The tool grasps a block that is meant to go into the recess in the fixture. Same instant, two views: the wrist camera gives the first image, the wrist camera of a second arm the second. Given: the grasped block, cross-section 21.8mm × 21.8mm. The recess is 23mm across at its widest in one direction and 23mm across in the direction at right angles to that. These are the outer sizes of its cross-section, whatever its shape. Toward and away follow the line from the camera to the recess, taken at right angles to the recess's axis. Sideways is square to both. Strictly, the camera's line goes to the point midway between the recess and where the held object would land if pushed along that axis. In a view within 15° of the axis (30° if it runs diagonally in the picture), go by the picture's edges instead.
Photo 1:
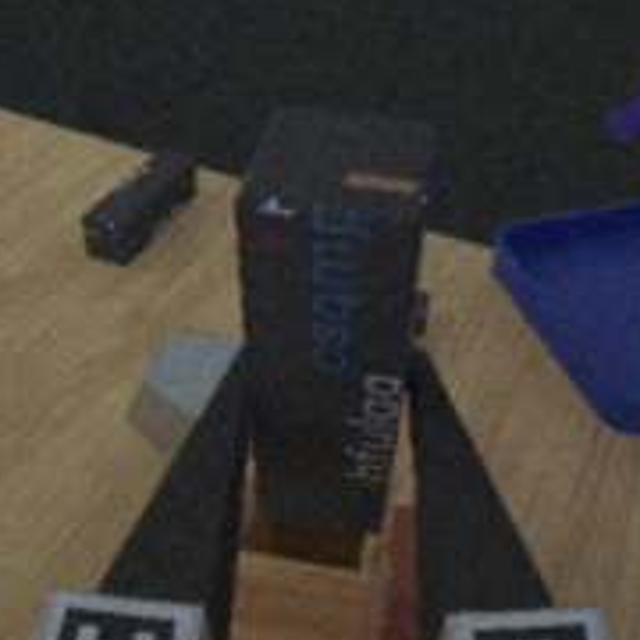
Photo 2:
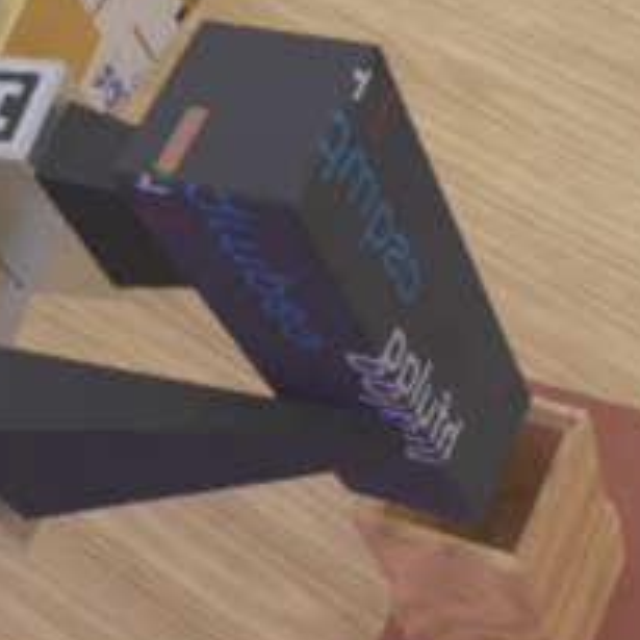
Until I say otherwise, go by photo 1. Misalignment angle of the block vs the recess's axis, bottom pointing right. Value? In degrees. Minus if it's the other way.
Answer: 0

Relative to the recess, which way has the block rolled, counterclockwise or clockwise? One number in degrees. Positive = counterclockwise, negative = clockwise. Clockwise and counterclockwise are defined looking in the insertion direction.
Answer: 1

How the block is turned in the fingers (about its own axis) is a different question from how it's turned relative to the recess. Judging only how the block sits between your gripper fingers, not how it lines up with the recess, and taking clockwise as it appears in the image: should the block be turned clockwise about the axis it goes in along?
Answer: No

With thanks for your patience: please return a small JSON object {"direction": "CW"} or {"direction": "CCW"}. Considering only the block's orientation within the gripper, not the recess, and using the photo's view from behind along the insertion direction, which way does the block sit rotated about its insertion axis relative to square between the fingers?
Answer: {"direction": "CW"}

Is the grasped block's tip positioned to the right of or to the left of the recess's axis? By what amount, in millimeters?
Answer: right, 3.4 mm

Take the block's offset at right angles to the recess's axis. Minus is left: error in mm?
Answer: 3.4 mm

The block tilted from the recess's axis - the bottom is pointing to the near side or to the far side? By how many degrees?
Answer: far side, 6°
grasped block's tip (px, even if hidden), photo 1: (330, 478)
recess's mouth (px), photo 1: (311, 509)
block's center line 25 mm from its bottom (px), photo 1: (333, 395)
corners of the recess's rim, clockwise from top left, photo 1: (269, 456), (378, 475), (359, 566), (239, 544)
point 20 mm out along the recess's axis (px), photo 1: (312, 444)
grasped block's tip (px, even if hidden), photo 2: (441, 447)
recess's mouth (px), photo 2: (471, 466)
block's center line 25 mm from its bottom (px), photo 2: (388, 355)
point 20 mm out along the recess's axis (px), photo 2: (448, 403)
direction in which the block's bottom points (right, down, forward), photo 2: [0.17, 0.43, 0.89]
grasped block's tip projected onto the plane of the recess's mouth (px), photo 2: (456, 484)
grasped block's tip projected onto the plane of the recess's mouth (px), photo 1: (328, 517)
